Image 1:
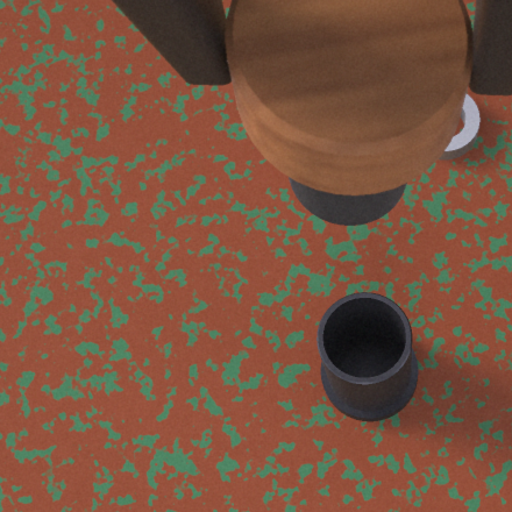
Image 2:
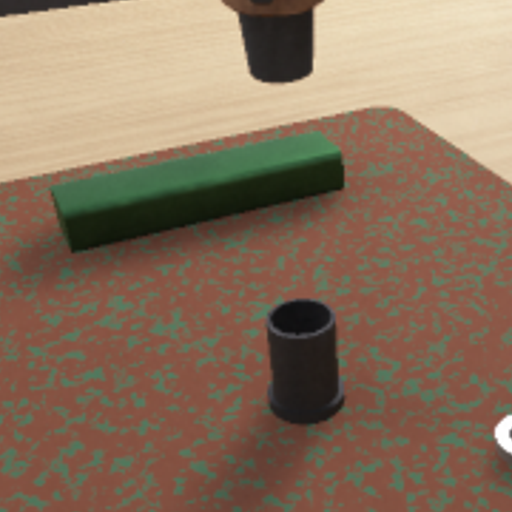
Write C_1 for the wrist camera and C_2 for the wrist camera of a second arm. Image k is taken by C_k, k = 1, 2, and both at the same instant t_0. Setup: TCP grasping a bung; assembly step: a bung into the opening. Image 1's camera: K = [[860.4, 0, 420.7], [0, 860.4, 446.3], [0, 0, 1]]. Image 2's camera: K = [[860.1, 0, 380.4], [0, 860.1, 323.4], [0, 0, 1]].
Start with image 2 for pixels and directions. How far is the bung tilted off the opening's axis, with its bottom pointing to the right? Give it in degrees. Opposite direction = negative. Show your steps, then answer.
Bottom at (281, 70)
10 mm back along its center line: (278, 35)
If it were straight, that would be at (278, 34)
The difference has a component of 0.6 px to the left
At about 3.61 px/mm, that's 0.6 / 3.61 = 0.2 mm
Its upper end leans asin(0.2 / 10) = 1° that way, so its bottom points to the right
=> +1
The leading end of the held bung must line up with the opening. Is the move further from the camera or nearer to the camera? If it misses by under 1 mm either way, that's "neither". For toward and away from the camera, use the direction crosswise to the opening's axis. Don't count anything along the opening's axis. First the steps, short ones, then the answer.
Image 2: bottom at (281, 70), opening at (300, 317)
Image 1: bottom at (348, 169), opening at (364, 337)
Let g be the gap along the axis, d the offset away from image 2's camera, and s the offset to the right in image 2
s ≈ -0.4 mm
In image 2 it looks 70.6 mm out along the axis: 0.82 g + 0.57 d = 70.6
In image 1 it looks 1.3 mm across the axis (right is positive): -1.0 d - 0.02 s = 1.3
Solving: g = 87.0 mm, d = -1.3 mm
=> further
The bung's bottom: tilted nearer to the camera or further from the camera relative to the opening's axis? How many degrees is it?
4° further
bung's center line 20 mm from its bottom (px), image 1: (350, 94)
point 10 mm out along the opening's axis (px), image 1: (362, 325)
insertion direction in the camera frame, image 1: [-0.02, 0.17, 0.99]
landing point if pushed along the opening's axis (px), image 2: (299, 319)
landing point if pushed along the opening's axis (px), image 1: (369, 338)
